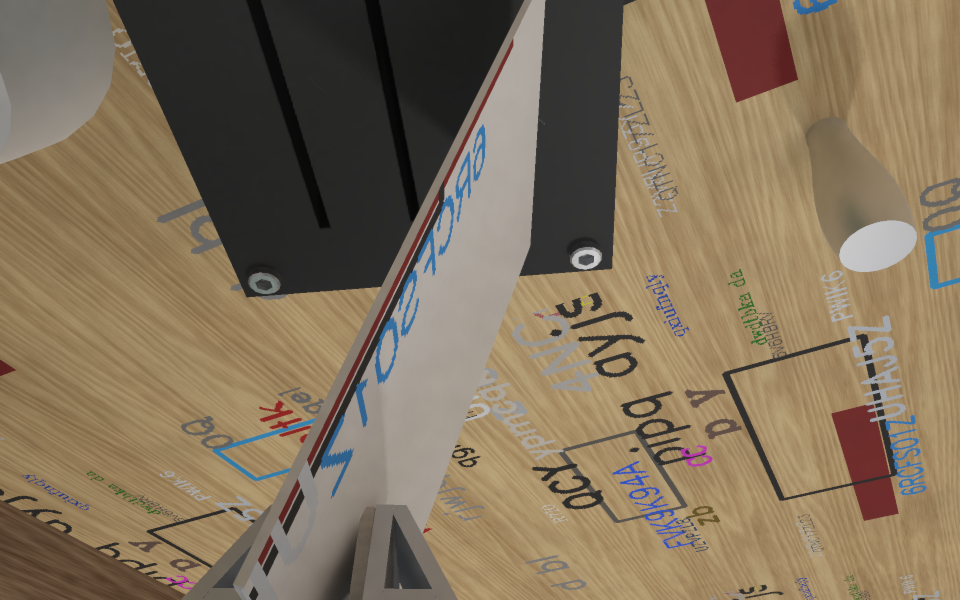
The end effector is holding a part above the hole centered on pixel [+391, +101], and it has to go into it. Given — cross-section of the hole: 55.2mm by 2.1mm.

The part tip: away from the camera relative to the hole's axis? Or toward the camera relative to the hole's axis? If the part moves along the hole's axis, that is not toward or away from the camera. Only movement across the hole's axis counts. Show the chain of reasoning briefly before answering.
Tip at [534, 127], hole at [391, 101]
Gap along the axis ≈ 10.4 mm
Pushed straight in, it lands at [530, 87]
Its miss has a component of 11.4 px toward the camera
Scale that way ≈ 5.07 px/mm
Offset = 11.4 / 5.07 = 2.2 mm
So: toward
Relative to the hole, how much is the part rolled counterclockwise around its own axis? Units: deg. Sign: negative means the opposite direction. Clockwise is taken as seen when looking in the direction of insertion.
-5
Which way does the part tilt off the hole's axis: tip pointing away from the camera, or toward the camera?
toward
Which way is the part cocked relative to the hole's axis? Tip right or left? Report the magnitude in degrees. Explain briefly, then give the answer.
Tip at [534, 127]
50 mm back along its center line: [426, 387]
If it were straight, that would be at [563, 395]
The difference has a component of 135.8 px left
At about 8.38 px/mm, that's 135.8 / 8.38 = 16.2 mm
Its rear end leans asin(16.2 / 50) = 19° that way, so its tip points right
So: 19 degrees right
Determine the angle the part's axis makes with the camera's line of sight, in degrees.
42
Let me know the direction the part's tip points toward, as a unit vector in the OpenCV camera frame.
[0.30, -0.75, 0.59]
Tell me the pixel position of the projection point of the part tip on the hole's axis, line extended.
[389, 141]
